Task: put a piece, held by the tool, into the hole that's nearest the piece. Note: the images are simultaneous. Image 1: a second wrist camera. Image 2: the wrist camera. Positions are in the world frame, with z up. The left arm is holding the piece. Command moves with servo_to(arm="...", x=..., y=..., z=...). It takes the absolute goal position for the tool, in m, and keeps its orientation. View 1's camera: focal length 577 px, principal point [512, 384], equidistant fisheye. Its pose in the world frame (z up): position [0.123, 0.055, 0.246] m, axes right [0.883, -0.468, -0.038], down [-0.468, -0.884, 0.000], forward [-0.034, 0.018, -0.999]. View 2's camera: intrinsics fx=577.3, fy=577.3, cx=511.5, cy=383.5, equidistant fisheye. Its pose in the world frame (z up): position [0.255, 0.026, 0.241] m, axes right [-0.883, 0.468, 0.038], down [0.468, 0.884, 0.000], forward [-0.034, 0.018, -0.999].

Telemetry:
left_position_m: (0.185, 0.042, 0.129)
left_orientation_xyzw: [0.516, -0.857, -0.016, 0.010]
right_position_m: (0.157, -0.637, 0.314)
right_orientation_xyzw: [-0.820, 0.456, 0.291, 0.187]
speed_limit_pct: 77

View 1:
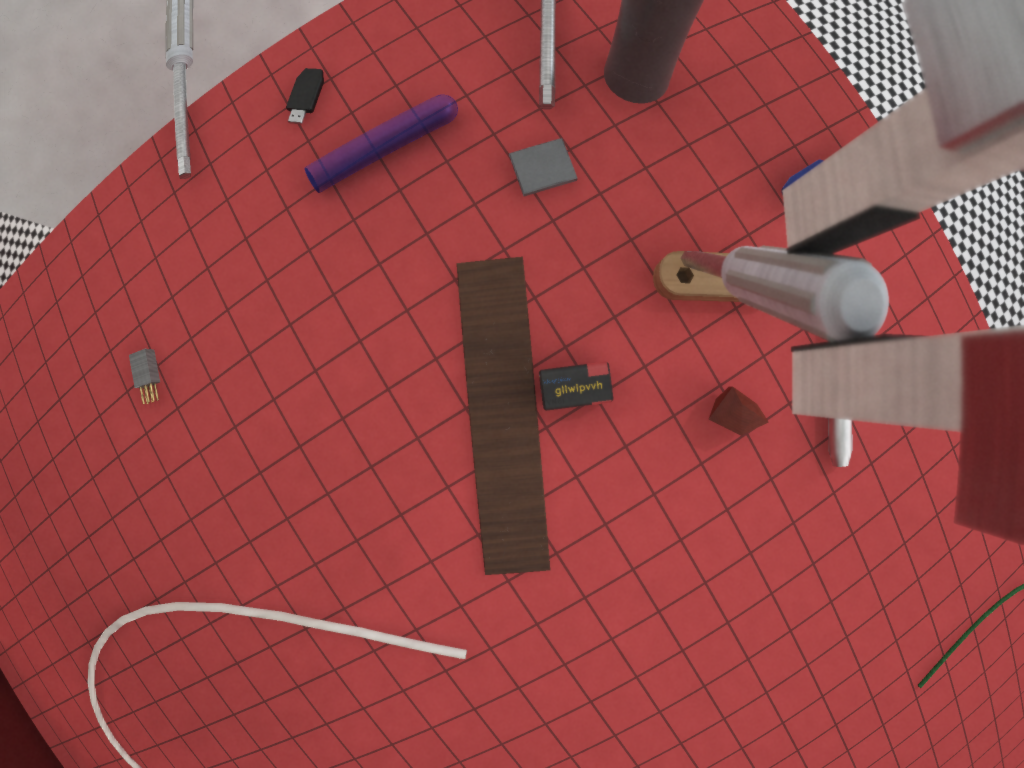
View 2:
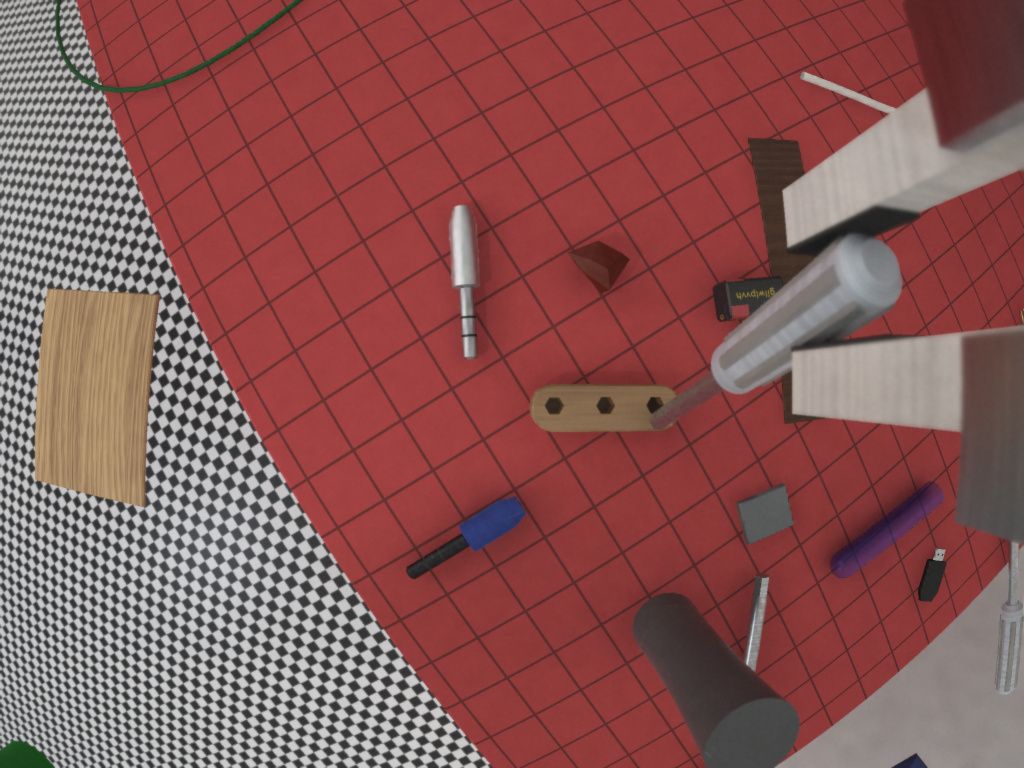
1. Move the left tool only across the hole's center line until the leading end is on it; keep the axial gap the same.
servo_to(arm="left", x=0.182, y=0.037, z=0.129)
